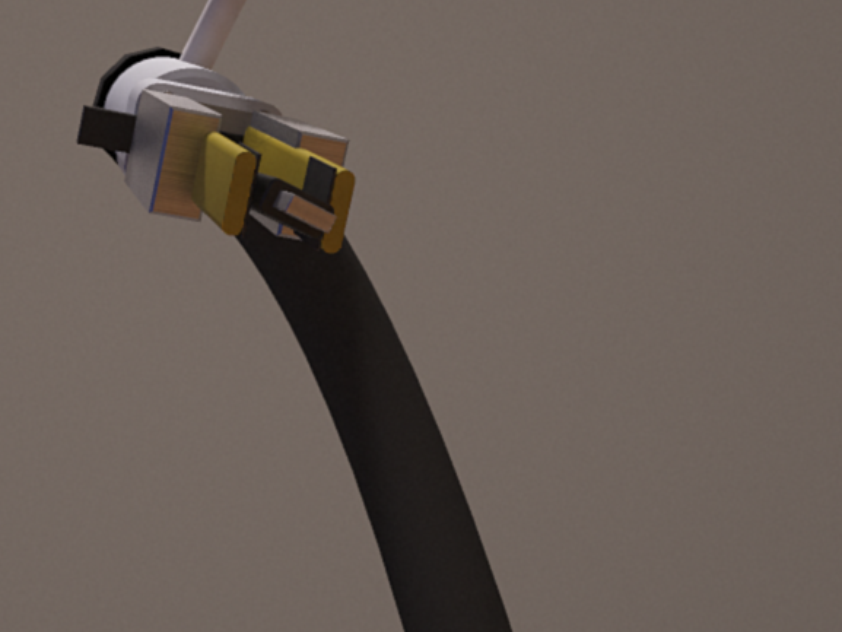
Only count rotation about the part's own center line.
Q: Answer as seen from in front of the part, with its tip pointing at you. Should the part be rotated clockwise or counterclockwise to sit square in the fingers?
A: Counterclockwise
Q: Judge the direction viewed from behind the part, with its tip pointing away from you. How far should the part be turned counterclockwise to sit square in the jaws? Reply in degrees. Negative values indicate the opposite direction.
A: -16
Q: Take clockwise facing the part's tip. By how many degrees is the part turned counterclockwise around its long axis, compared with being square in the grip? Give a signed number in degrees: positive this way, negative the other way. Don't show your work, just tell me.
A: -16
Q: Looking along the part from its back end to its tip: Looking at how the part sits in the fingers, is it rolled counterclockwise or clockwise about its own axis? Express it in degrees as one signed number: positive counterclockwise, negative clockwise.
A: 16
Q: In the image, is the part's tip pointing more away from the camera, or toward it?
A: Toward
